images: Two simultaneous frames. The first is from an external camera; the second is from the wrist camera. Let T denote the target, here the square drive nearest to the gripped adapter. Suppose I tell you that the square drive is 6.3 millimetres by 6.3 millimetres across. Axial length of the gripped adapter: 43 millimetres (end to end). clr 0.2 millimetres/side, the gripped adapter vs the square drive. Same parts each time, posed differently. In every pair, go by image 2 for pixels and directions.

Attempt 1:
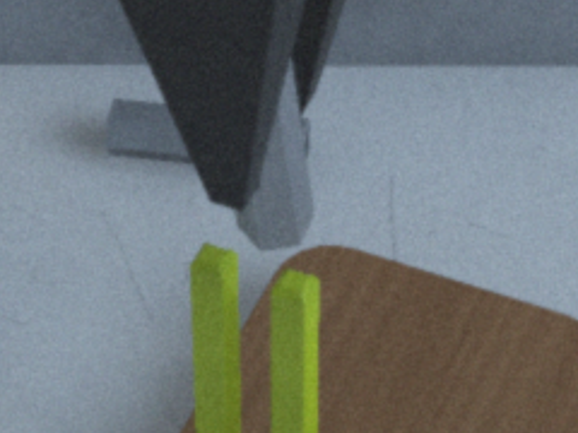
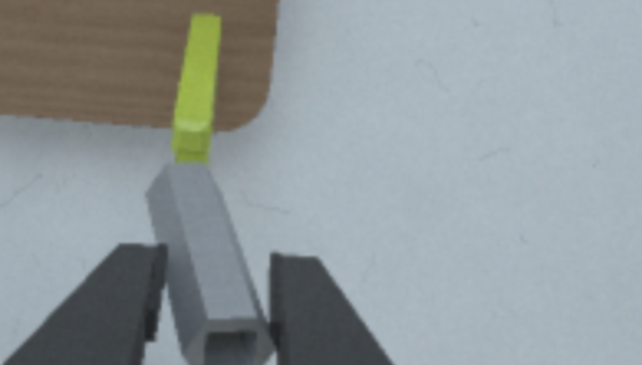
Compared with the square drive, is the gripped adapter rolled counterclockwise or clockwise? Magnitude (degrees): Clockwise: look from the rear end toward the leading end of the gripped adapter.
Counterclockwise, 0.5°

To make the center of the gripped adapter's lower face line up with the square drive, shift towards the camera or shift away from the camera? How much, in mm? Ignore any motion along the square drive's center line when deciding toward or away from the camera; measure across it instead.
Towards, 3 mm
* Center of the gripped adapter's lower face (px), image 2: (183, 191)

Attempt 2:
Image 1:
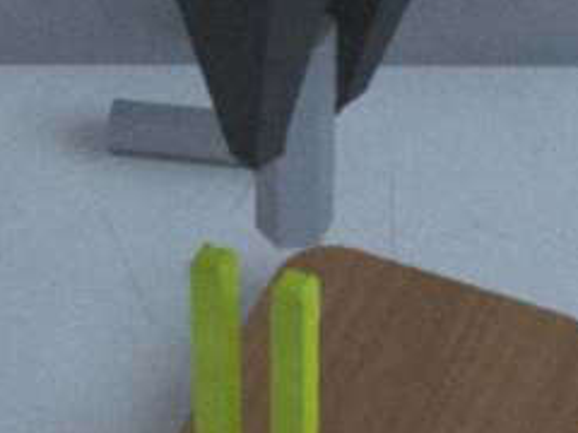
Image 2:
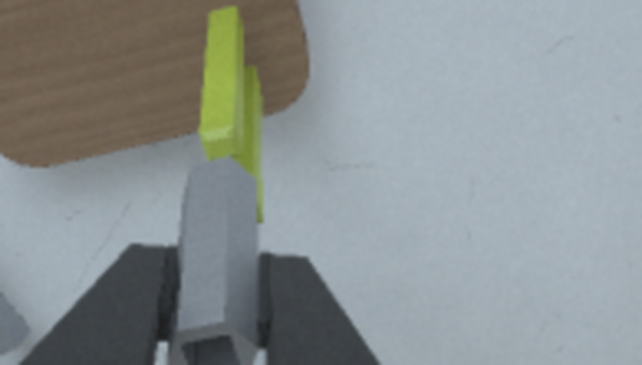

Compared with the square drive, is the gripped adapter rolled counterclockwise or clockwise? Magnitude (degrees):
0.0°

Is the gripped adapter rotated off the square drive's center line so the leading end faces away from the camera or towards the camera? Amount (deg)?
0.0°

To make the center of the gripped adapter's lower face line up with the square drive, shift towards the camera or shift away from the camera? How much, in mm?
0 mm
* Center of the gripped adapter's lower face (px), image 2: (219, 187)

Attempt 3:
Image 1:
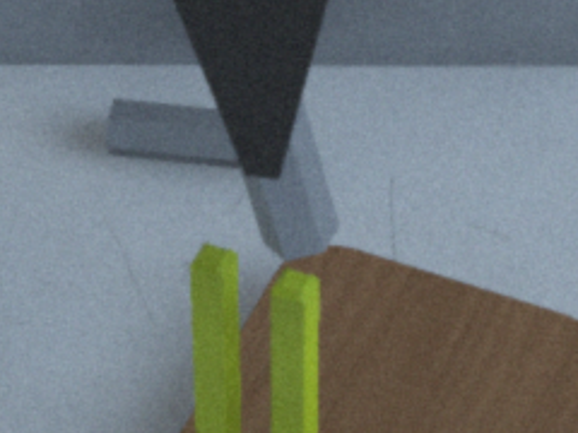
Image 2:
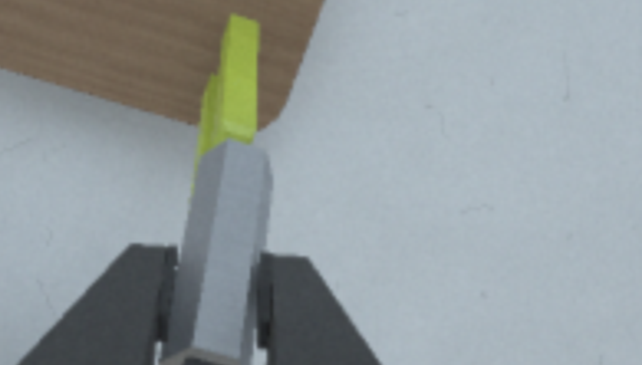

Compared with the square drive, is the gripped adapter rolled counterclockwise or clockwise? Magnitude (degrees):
Clockwise, 1.0°

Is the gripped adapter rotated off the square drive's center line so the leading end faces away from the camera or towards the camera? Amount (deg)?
Towards, 14.2°

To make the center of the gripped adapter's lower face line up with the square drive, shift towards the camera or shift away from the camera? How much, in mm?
Away, 1 mm
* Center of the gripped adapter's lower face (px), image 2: (237, 167)

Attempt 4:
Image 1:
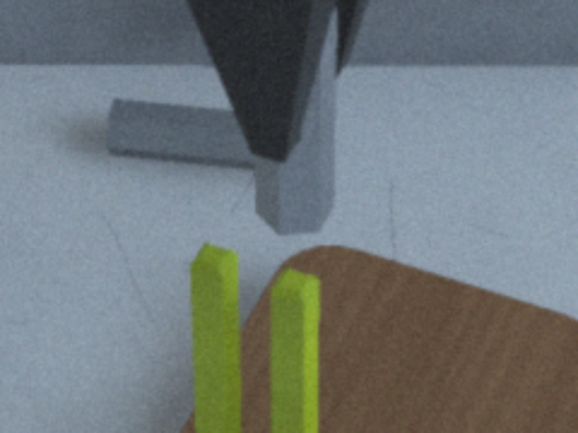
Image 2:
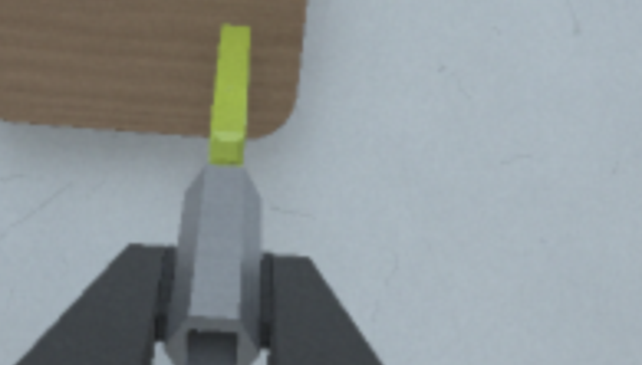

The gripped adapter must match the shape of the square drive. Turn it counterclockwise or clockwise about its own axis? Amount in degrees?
0.0°

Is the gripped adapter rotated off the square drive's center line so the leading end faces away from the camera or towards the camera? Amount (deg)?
0.0°

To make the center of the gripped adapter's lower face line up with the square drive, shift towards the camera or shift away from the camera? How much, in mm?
0 mm
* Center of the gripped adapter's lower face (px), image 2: (223, 194)
